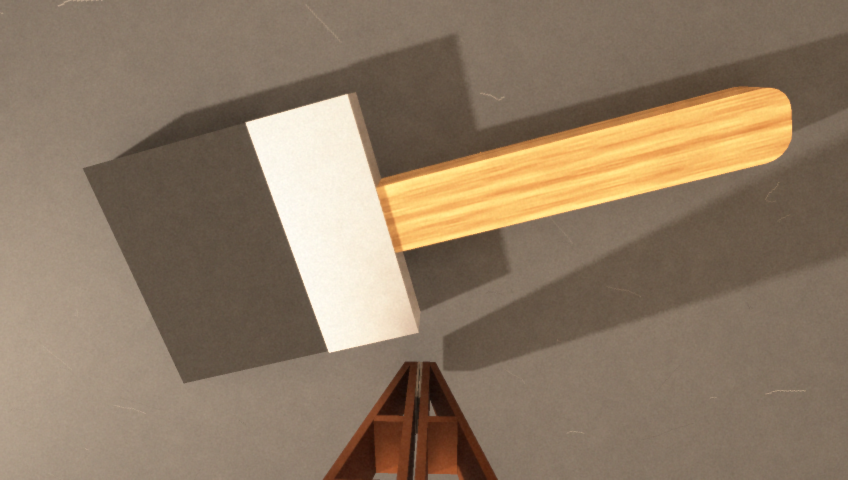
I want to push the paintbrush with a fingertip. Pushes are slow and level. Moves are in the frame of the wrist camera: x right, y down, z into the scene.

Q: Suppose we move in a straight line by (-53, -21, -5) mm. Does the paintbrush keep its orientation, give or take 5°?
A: No
